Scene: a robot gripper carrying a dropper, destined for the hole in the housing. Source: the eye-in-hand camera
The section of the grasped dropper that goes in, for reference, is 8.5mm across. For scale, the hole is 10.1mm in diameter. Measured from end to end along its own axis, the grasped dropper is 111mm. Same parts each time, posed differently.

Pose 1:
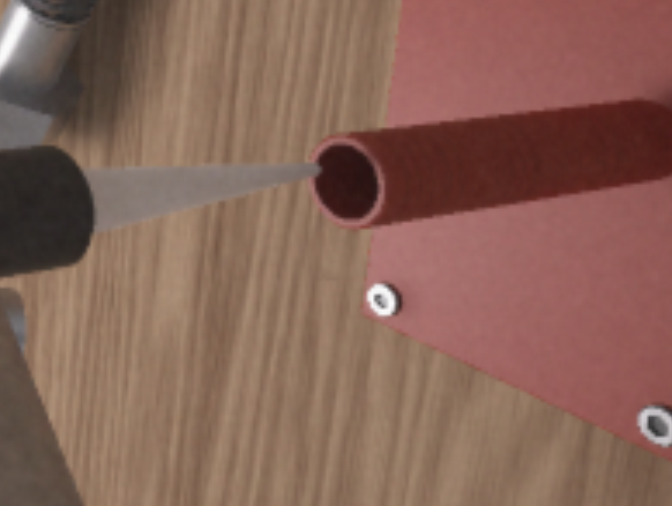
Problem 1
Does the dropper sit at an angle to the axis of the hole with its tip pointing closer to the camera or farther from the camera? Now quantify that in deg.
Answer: 0 degrees
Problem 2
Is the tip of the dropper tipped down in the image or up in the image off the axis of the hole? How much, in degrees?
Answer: 0 degrees
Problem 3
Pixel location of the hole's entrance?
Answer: [345, 181]

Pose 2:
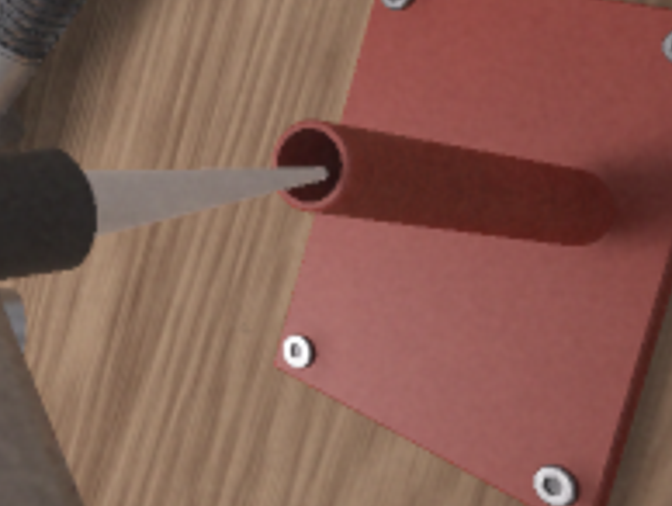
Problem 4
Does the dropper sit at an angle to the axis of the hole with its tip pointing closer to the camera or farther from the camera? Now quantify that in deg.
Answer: 4 degrees closer
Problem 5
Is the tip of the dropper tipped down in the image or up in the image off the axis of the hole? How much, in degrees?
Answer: 12 degrees up
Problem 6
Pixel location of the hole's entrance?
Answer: [308, 165]

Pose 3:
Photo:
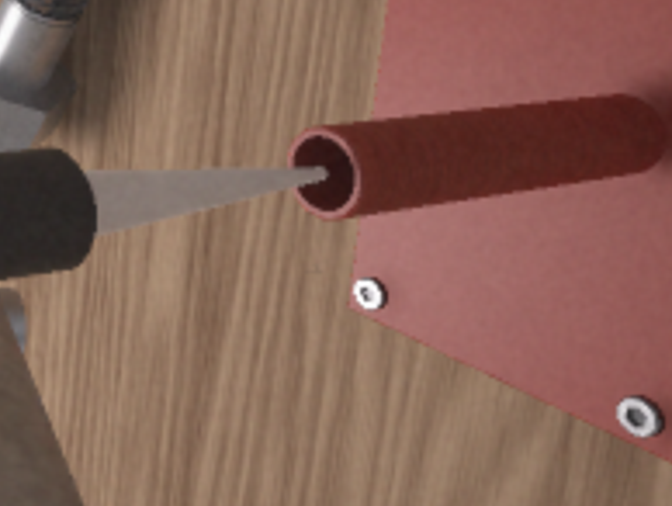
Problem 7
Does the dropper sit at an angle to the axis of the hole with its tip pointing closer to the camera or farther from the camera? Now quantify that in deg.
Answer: 0 degrees
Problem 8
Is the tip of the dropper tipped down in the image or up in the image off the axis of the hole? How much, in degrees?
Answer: 0 degrees
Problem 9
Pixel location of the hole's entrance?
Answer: [322, 173]
